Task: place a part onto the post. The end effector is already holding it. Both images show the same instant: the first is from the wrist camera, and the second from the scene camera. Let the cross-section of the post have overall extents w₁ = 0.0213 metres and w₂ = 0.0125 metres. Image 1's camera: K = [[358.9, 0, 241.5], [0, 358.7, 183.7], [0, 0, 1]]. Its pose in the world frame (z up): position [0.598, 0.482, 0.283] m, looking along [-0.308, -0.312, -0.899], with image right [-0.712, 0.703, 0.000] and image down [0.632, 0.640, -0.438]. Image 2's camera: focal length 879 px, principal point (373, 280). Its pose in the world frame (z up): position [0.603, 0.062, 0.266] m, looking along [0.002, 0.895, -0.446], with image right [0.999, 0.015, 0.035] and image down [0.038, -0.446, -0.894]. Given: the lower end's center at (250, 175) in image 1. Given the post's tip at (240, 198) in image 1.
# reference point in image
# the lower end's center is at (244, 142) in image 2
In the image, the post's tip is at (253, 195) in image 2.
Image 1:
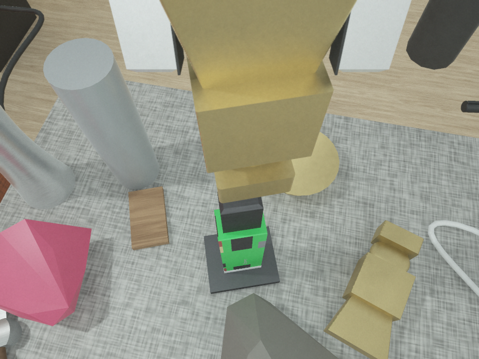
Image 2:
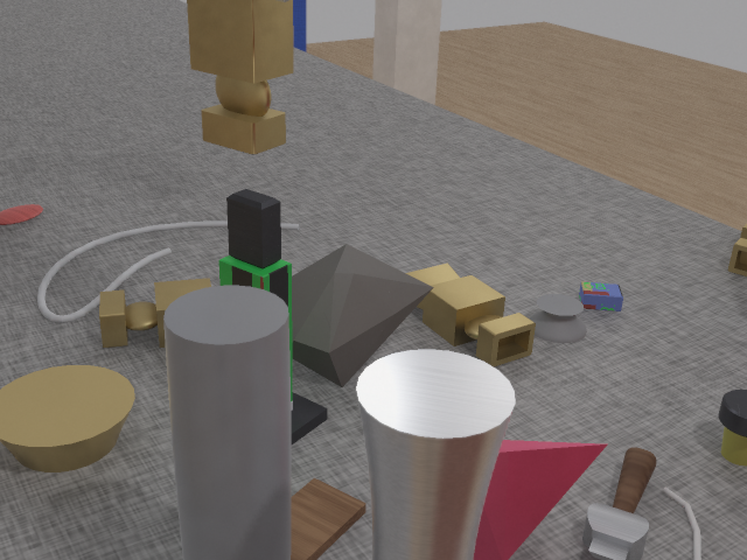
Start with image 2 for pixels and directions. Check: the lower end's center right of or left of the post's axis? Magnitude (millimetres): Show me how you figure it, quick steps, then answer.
Lower end at (244, 142), post at (253, 195)
Gap along the axis ≈ 23.9 mm
Pushed straight on, it lands at (245, 193)
Its miss has a component of 7.4 px left
Scale that way ≈ 2.24 px/mm
Offset = 7.4 / 2.24 = 3.3 mm
Answer: left, 3.3 mm

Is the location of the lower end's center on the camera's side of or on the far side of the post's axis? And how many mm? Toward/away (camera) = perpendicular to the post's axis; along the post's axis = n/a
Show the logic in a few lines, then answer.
Image 2: lower end at (244, 142), post at (253, 195)
Image 1: lower end at (250, 175), post at (240, 198)
Let g be the gap along the axis, d the offset away from image 2's camera, and s the offset to the right in image 2
s ≈ -3.3 mm
In image 2 it looks 23.5 mm out along the axis: 0.93 g + 0.36 d = 23.5
In image 1 it looks 4.8 mm across the axis (right is positive): 0.79 d - 0.61 s = 4.8
Solving: g = 23.9 mm, d = 3.5 mm
Answer: far side, 3.5 mm

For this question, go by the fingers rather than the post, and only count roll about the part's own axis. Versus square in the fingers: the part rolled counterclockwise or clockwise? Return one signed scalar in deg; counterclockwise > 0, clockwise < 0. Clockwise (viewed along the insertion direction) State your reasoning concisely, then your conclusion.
Across its lower end, its midline runs from (218, 135) to (271, 149)
Square in the fingers, that would run from (223, 133) to (266, 150)
So it's rolled about 11° counterclockwise
Answer: +11

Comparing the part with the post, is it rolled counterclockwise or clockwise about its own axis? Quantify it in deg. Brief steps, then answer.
Across its lower end, its midline runs from (218, 135) to (271, 149)
Matched to the post, that would run from (219, 134) to (270, 149)
So it's rolled about 2° counterclockwise
Answer: counterclockwise, 2°
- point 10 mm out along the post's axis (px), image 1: (239, 189)
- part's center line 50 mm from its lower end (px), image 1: (254, 99)
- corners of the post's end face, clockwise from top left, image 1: (221, 193), (255, 188), (259, 203), (223, 209)
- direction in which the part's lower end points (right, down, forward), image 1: [0.00, 0.44, 0.90]
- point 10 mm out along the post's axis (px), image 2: (252, 174)
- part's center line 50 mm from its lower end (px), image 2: (240, 25)
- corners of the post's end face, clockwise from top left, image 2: (232, 193), (246, 188), (274, 197), (261, 203)
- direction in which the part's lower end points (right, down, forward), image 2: [-0.04, 0.89, 0.45]
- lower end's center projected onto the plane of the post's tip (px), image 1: (249, 197)
